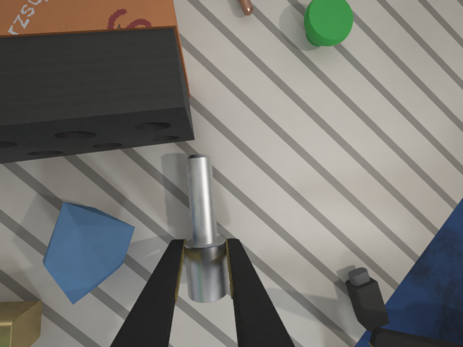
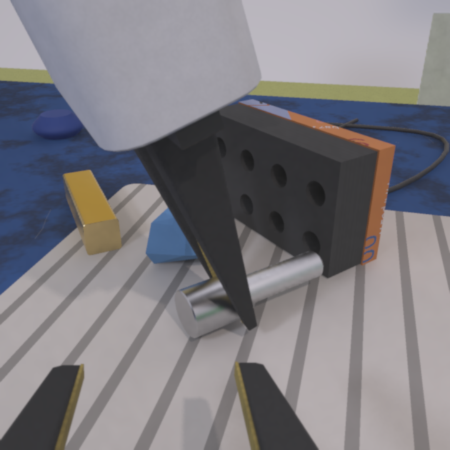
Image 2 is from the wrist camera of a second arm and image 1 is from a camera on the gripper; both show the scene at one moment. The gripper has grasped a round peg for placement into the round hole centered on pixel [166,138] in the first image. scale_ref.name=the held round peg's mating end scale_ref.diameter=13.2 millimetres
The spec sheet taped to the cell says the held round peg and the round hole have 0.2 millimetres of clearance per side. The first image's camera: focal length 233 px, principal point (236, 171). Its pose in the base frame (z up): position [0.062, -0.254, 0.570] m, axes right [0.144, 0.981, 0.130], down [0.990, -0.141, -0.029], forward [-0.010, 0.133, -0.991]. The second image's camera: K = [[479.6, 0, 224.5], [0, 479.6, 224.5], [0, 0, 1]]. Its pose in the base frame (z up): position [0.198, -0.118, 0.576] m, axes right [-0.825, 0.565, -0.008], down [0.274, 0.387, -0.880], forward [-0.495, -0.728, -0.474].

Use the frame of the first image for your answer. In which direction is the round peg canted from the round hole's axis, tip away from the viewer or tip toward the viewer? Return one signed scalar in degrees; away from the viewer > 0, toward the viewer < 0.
-2
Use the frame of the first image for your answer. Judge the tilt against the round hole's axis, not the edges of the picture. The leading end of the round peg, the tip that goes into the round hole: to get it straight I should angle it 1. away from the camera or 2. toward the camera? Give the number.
1
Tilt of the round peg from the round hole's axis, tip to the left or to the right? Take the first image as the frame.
right
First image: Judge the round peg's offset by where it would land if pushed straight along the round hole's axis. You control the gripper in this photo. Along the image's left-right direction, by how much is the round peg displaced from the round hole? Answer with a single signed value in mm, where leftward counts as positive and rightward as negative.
-15.1 mm
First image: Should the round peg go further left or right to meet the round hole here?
left
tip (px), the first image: (198, 154)
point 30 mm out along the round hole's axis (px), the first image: (174, 196)
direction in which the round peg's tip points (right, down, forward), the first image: [-0.07, -1.00, -0.01]
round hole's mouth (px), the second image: (311, 243)
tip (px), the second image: (316, 262)
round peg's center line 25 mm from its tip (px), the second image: (275, 278)
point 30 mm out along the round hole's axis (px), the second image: (266, 260)
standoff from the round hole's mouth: 10.4 mm
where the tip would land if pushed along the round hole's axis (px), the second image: (332, 255)
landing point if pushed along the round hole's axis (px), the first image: (195, 135)
